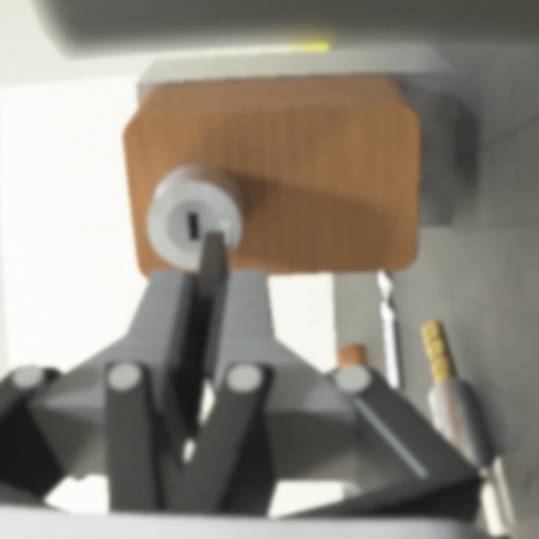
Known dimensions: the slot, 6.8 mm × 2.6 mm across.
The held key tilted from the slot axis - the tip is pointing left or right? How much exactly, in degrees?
0 degrees
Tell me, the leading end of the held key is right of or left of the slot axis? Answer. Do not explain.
Right
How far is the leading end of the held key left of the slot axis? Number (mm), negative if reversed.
-7.5
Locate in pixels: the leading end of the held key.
(227, 230)
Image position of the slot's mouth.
(193, 226)
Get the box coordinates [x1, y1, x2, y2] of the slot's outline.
[186, 211, 200, 241]
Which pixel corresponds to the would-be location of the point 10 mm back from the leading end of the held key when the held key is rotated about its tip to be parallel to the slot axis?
(225, 248)
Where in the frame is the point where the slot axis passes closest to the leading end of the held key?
(192, 230)
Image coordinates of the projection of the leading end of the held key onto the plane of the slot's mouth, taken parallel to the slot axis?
(228, 226)
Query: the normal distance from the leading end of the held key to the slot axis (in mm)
7.6
